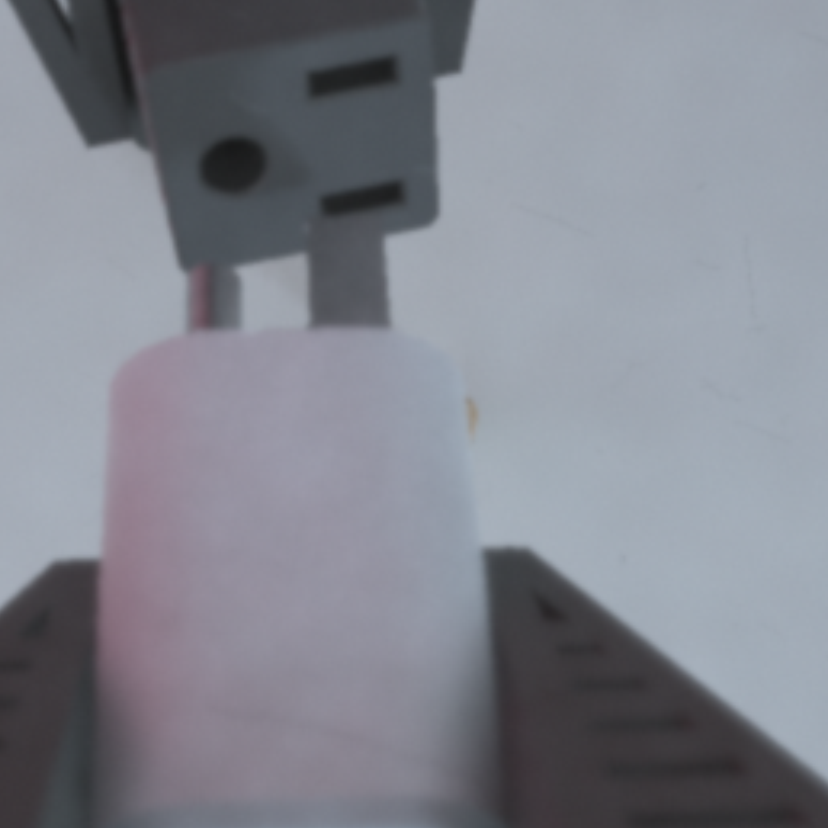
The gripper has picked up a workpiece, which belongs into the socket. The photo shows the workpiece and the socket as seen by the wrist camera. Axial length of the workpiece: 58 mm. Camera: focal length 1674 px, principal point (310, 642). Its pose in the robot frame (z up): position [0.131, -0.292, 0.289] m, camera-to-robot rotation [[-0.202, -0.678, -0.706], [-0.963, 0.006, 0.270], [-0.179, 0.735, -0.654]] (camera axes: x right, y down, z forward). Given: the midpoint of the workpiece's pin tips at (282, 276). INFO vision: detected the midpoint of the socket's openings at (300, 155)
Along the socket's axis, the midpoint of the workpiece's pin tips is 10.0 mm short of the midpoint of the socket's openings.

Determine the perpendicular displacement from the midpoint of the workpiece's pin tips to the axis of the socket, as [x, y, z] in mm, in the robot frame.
[3.9, -4.3, -1.1]

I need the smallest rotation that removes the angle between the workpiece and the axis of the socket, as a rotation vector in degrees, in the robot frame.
[11, 4, 3]

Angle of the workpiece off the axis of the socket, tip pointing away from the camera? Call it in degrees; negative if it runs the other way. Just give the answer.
-4

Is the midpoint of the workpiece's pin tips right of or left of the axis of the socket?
left

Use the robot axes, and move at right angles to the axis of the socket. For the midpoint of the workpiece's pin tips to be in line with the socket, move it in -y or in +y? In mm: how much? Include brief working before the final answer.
Move right ≈ 4.6 mm, along [0.06, -0.94, -0.35]
Move away from the camera ≈ -3.6 mm, along [-0.99, -0.01, -0.15]
y: 4.6 × -0.94 + -3.6 × -0.01 = -4.3 mm
Answer: 4.3 mm -y

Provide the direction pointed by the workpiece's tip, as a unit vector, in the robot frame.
[0.21, 0.17, -0.96]

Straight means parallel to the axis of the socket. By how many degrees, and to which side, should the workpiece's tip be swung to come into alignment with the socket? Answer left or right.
11 degrees, left

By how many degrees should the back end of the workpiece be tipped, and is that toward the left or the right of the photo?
11°, toward the right.

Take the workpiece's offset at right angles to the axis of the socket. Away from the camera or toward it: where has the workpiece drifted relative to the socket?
Away from it

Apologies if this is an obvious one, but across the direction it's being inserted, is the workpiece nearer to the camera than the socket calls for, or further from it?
further

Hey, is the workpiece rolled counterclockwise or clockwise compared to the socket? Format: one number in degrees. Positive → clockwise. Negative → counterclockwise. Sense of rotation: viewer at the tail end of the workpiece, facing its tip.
+4

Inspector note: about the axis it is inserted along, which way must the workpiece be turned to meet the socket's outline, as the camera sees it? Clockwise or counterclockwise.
counterclockwise

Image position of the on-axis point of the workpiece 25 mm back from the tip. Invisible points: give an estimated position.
(290, 515)

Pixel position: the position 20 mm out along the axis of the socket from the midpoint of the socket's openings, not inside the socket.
(351, 305)

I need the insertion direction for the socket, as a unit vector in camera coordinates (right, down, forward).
[-0.20, -0.77, 0.60]

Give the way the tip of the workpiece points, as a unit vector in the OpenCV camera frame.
[-0.03, -0.85, 0.53]

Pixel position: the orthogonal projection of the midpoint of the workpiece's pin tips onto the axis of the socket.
(324, 227)

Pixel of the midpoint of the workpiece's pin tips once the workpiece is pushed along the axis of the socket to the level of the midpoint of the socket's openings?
(260, 204)

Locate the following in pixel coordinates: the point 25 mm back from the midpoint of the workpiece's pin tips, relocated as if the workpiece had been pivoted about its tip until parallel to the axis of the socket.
(346, 487)

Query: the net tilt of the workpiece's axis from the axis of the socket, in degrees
12
